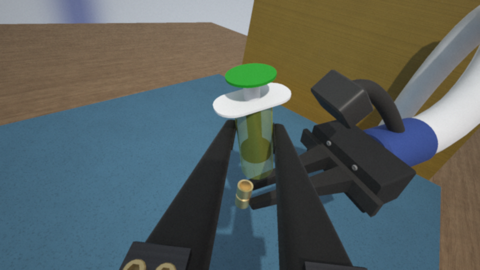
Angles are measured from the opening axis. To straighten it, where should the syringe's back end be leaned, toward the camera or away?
It should be leaned away from the camera.
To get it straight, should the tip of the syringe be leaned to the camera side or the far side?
Lean it 4° to the camera side.
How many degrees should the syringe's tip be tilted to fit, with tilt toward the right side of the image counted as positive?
-11°
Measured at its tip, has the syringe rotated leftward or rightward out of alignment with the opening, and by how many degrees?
Rightward, 11°
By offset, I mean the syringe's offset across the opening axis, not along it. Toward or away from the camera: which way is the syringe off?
Away from the camera
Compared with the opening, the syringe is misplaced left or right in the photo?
Right
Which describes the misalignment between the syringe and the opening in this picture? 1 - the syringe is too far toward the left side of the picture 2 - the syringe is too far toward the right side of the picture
2
